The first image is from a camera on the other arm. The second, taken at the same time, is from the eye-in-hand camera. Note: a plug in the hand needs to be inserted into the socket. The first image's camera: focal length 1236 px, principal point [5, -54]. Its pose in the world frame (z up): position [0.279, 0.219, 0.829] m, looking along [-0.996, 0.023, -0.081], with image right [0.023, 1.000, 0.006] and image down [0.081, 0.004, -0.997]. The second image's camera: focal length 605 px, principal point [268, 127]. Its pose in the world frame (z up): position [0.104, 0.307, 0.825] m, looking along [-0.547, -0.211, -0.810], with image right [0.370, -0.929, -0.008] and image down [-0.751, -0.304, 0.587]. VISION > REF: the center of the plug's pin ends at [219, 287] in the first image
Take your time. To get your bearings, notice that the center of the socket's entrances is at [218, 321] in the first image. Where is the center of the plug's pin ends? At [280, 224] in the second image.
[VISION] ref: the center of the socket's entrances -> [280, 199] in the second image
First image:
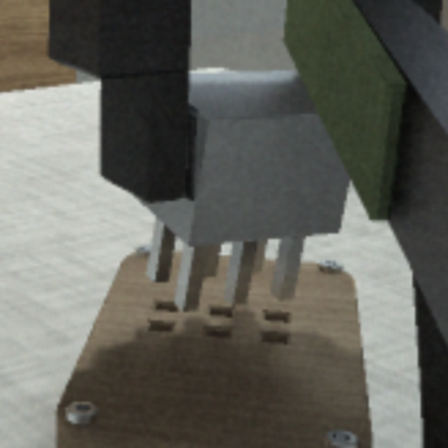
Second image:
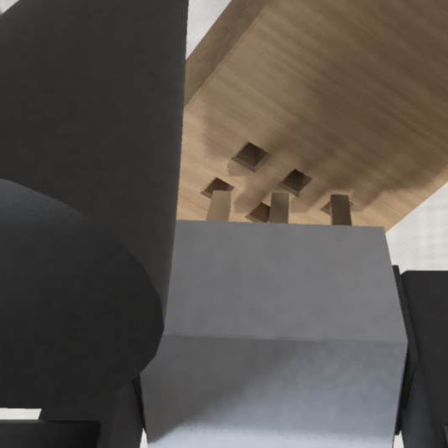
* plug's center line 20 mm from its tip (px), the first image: [234, 202]
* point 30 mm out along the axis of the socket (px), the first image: [221, 185]
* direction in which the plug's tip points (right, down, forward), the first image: [-0.12, 0.97, 0.23]
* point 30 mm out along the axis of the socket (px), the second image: [281, 313]
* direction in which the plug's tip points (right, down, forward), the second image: [0.05, -0.43, 0.90]
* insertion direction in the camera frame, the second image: [0.01, -0.59, 0.81]
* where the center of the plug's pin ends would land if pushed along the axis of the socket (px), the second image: [279, 199]
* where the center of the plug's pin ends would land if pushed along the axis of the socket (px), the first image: [218, 321]

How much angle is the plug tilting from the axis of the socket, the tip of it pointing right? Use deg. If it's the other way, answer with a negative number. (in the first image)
-8

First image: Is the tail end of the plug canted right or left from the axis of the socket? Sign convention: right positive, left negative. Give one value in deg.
8

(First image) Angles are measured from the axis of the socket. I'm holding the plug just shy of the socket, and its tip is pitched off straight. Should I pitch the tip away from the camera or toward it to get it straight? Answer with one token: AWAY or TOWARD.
TOWARD

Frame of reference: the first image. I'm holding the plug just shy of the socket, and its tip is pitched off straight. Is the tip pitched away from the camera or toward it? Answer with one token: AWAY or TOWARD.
AWAY

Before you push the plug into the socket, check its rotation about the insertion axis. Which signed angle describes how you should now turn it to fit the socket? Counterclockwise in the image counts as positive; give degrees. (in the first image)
-37°

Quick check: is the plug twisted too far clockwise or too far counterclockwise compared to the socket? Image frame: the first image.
counterclockwise

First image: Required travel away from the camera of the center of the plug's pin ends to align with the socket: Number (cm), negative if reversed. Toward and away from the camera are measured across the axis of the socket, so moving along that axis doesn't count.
-0.01

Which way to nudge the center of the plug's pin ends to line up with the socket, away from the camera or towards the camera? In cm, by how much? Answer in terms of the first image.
towards, 0.01 cm
